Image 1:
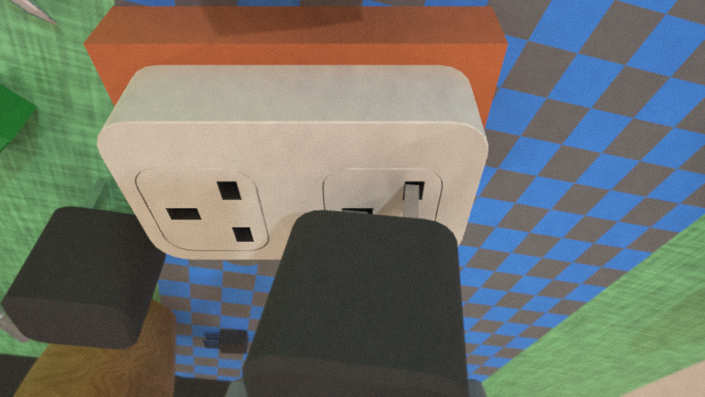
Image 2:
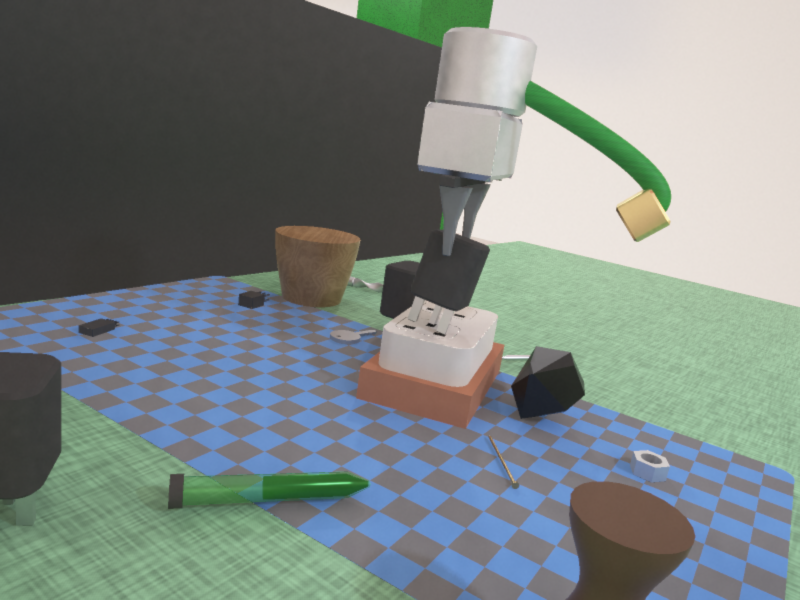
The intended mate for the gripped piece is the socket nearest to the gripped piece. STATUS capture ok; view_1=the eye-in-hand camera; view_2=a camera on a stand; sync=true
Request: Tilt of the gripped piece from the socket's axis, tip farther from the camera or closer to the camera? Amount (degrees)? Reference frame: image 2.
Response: closer, 5 degrees
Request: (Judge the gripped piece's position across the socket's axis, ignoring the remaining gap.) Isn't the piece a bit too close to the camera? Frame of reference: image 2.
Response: No
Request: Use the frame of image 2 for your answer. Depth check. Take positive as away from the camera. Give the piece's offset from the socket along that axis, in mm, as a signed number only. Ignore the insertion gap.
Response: +0.7
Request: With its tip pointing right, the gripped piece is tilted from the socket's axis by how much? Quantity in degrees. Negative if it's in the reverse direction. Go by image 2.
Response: -11
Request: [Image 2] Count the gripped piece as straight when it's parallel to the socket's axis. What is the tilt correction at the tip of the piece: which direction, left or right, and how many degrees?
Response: Right, 11°
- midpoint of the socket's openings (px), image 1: (380, 213)
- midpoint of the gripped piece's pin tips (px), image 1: (378, 217)
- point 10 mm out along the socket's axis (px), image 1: (381, 239)
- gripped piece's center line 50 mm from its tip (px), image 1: (360, 357)
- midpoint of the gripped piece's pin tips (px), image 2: (429, 324)
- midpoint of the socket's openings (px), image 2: (428, 327)
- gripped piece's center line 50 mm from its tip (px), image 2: (454, 258)
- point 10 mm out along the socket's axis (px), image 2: (430, 313)
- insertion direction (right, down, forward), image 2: [-0.14, 0.96, 0.26]
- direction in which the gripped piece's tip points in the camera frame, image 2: [-0.33, 0.92, 0.19]
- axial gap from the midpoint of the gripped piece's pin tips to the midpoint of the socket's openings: 1.8 mm
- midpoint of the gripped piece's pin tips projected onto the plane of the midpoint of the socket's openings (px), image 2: (429, 327)
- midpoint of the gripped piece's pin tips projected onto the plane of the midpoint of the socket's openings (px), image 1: (378, 212)
